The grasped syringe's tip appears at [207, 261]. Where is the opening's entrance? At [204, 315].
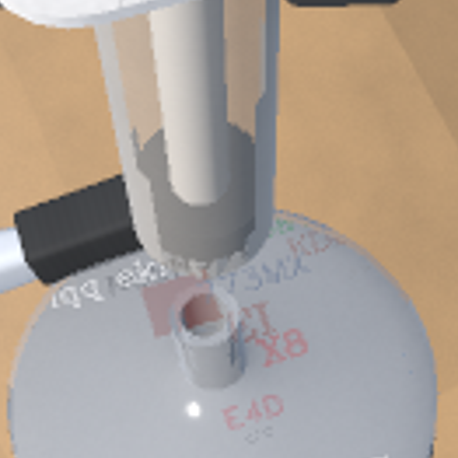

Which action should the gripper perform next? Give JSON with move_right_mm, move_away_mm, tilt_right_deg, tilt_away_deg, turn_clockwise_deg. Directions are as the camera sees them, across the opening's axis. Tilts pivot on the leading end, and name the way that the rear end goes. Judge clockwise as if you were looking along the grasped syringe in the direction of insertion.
{"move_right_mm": -1.6, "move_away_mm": 4.7, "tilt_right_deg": -2, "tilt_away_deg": 9, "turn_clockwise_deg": 0}
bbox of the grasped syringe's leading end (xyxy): [189, 244, 226, 279]
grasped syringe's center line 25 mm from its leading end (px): [200, 175]
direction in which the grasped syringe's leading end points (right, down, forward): [0.01, 0.54, 0.84]
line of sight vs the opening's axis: 25°
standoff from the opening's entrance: 22.6 mm
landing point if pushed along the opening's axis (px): [224, 347]
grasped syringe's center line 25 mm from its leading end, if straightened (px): [184, 140]
